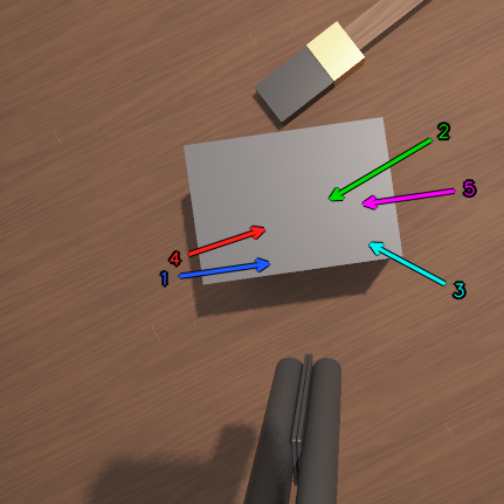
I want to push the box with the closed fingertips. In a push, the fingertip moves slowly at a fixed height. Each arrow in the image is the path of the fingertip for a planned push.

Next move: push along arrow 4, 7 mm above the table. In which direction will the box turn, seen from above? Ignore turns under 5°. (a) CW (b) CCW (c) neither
c

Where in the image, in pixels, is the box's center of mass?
(300, 207)

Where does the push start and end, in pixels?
From (189, 254) to (262, 229)
